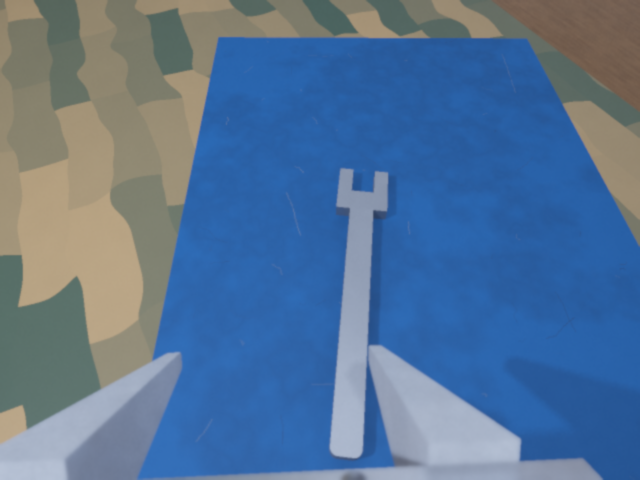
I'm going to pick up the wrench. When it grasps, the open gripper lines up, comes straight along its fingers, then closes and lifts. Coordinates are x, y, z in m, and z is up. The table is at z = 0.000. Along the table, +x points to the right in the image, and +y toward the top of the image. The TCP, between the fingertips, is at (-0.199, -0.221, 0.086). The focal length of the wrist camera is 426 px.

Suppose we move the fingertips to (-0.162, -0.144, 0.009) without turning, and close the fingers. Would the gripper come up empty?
No.

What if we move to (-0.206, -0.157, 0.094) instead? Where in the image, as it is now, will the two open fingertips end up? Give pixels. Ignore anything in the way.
(189, 194) and (342, 191)

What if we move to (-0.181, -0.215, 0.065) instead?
(246, 365) and (408, 359)

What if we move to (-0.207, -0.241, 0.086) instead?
(139, 427) and (344, 418)
